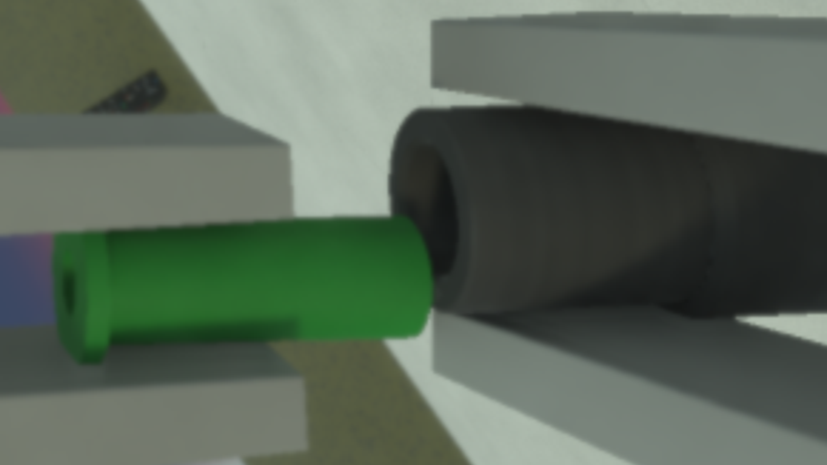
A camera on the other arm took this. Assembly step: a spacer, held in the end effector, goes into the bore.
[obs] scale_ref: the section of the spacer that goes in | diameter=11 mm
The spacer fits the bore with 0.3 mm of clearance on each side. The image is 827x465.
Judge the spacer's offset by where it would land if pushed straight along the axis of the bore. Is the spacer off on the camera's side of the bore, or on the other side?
the other side
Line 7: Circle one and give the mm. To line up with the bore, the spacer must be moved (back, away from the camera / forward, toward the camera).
Forward, toward the camera, 6.0 mm
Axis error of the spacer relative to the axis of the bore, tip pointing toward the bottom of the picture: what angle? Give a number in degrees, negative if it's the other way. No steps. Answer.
1.6
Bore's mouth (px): [426, 209]
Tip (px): [404, 276]
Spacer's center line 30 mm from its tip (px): [85, 282]
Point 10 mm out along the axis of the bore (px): [317, 214]
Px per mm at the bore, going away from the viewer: 4.6
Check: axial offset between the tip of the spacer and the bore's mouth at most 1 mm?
Yes
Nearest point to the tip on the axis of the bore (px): [422, 209]
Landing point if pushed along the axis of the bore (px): [408, 276]
